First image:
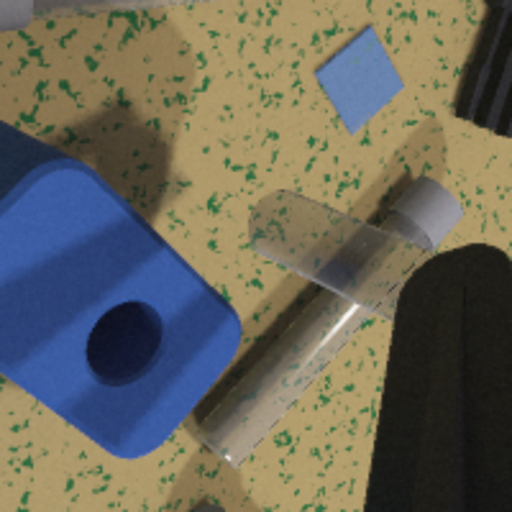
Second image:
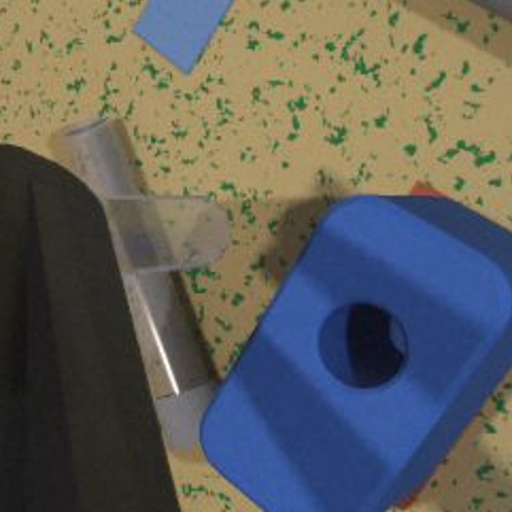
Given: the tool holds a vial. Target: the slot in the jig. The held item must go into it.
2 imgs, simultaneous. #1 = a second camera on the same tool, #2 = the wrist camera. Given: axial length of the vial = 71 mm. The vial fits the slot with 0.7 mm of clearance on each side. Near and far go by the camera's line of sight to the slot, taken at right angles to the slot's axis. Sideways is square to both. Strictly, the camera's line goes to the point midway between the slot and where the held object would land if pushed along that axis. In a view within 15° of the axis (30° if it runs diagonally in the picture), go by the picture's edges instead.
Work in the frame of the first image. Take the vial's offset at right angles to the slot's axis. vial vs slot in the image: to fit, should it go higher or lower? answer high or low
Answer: low
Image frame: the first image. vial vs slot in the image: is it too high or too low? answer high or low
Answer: high
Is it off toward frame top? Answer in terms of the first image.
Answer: Yes
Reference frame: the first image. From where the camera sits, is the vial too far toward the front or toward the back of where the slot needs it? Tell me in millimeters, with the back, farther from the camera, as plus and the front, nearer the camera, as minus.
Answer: +8.0 mm
